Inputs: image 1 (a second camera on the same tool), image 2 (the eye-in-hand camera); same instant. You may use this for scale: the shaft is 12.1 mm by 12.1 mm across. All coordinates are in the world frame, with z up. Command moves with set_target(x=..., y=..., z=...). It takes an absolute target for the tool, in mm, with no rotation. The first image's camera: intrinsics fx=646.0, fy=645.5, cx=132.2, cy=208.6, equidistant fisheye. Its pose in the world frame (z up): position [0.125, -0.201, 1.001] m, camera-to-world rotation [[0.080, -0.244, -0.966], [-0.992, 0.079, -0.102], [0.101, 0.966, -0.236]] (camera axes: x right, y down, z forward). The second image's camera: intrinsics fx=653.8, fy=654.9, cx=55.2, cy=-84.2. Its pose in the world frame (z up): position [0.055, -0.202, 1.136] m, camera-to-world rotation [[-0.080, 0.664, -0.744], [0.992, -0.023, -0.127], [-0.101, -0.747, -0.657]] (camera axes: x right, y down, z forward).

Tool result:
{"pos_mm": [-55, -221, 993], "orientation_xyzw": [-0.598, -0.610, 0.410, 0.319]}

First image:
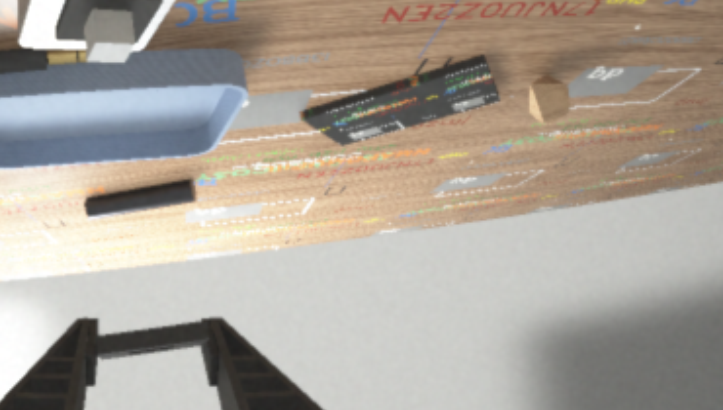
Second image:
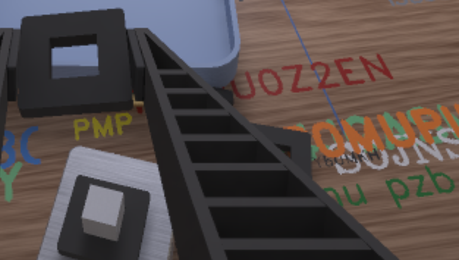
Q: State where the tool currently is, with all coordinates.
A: [-55, -221, 993]
